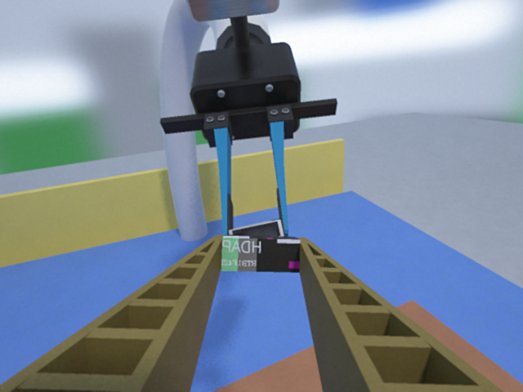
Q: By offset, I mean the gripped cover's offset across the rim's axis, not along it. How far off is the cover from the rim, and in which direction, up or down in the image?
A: 8 mm down

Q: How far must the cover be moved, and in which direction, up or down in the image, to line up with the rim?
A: 8 mm up

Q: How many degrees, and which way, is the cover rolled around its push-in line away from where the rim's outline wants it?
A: 13.5° clockwise.

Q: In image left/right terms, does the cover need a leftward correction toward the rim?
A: Yes

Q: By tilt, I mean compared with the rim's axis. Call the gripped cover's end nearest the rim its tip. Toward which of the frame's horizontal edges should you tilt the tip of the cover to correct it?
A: Toward the bottom edge

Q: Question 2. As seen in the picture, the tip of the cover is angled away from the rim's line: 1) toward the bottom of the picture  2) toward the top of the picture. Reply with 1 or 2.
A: 2
